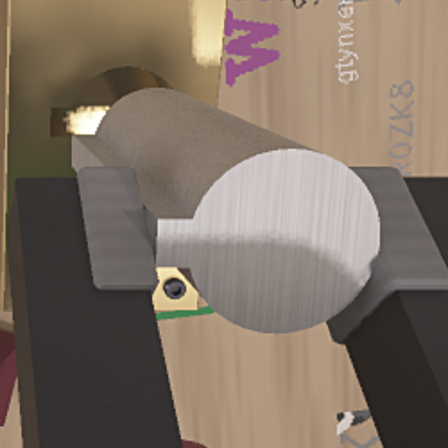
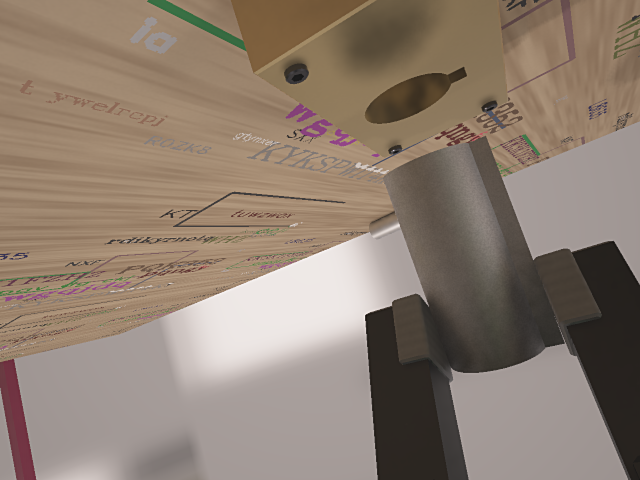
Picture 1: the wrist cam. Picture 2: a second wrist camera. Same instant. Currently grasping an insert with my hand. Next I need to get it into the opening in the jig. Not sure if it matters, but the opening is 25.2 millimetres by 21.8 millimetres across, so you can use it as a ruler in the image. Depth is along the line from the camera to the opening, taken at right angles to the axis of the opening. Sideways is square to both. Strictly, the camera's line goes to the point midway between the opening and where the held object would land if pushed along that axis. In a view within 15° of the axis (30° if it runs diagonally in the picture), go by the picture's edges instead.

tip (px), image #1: (153, 149)
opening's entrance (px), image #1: (124, 121)
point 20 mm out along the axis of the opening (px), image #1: (154, 154)
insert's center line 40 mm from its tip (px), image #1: (255, 222)
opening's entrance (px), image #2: (407, 100)
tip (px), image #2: (425, 162)
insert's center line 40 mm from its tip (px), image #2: (485, 323)
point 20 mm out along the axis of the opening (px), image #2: (435, 176)
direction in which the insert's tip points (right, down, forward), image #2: [-0.32, -0.94, 0.07]
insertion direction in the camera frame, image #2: [-0.30, -0.94, 0.16]
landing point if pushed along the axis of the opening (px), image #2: (403, 102)
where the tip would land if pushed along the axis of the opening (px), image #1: (129, 123)
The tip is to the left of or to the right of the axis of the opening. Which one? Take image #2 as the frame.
left
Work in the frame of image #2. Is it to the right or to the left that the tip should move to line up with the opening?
right
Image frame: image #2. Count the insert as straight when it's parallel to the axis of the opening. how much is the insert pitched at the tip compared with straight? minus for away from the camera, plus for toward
+5°
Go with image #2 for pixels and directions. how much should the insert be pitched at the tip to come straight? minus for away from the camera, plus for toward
-5°
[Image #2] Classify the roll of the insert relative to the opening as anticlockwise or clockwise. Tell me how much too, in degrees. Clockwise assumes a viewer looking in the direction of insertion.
0°
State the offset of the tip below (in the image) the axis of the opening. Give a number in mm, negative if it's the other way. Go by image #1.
0.3
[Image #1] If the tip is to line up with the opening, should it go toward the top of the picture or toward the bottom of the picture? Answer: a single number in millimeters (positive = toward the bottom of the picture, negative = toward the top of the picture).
-0.3
